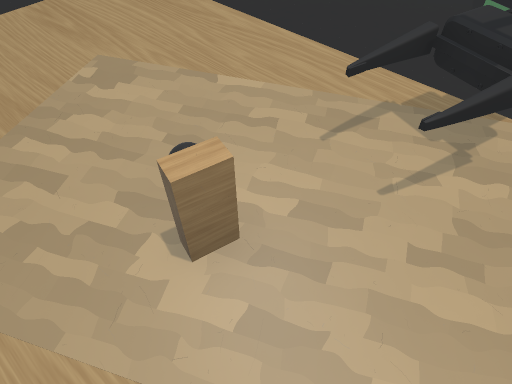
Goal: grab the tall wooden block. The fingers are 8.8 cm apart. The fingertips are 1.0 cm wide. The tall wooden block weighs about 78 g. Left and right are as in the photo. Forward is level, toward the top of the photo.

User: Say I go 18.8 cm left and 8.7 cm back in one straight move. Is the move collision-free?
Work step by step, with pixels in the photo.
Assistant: Path of the gripper's tip: (381, 96) to (149, 168)
Height above the table: 9.5 cm to 9.5 cm
Nothing is in the way.
Answer: Yes
